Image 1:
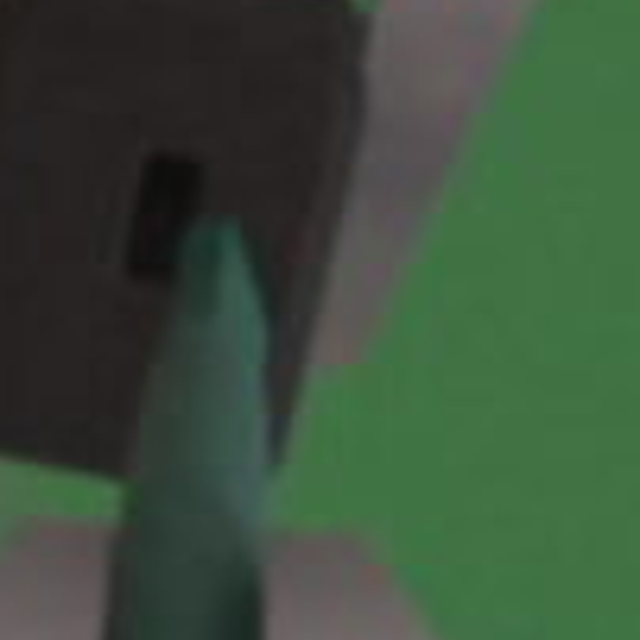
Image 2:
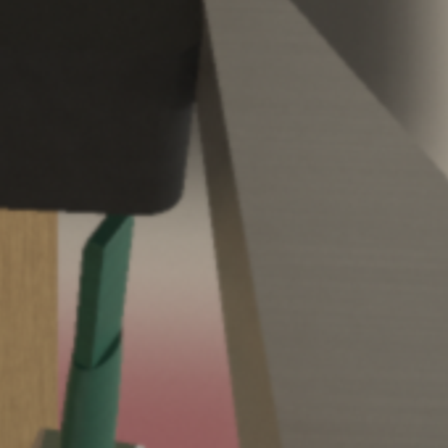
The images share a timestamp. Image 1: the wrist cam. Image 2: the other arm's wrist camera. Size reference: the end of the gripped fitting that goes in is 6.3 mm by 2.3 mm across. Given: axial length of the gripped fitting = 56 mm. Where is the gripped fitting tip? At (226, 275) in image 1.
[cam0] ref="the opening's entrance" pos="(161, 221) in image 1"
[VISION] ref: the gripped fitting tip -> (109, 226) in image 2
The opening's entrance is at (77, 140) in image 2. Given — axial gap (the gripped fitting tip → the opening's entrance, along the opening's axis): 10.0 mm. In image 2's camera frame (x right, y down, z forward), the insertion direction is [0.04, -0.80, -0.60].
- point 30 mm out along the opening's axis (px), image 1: (137, 415)
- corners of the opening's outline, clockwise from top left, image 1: (145, 148), (206, 161), (177, 292), (116, 279)
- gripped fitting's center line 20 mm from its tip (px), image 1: (210, 410)
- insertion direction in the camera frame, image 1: [0.03, -0.39, 0.92]
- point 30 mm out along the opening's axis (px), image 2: (66, 352)
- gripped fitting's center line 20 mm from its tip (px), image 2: (95, 360)
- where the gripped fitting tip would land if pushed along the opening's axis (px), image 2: (115, 149)
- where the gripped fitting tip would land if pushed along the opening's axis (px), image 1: (229, 218)
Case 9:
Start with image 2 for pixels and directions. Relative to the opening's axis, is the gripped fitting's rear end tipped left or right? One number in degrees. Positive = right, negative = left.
-1.1
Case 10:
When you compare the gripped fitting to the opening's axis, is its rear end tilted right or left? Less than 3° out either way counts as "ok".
ok
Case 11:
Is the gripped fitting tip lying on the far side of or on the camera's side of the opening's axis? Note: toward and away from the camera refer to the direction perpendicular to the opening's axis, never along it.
camera's side
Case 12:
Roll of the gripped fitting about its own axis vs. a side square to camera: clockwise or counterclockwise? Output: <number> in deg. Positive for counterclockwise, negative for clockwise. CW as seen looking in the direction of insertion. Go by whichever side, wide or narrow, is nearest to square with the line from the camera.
25.1
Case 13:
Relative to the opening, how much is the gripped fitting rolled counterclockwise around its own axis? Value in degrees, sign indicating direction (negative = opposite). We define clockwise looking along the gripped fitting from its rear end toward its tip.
29.1
